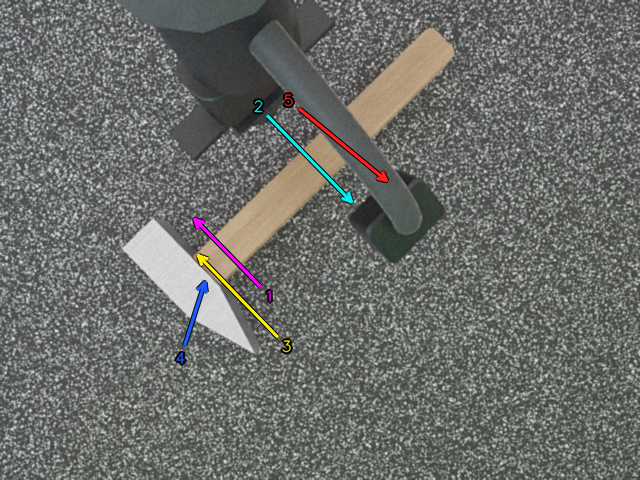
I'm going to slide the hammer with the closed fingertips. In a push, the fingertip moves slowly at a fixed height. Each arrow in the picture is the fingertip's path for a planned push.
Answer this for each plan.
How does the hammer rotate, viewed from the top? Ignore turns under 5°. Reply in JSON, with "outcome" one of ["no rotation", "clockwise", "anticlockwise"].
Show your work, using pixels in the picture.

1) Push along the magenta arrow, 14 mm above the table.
Center of mass: [206, 265]
Path: [259, 285] to [194, 219]
Looking along the push, its line passes 17 mm right of the center of mass.
Pushing on the right turns it counterclockwise.
Answer: {"outcome": "anticlockwise"}
